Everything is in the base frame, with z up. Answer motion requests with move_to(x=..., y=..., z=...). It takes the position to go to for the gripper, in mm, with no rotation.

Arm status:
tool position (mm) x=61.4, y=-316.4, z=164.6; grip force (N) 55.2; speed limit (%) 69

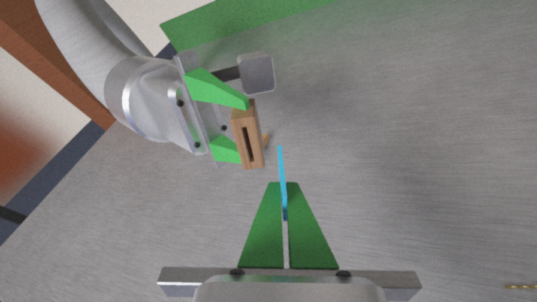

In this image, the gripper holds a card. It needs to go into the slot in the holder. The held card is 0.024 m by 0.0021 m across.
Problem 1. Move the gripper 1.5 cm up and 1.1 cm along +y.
move_to(x=61.4, y=-305.4, z=179.6)
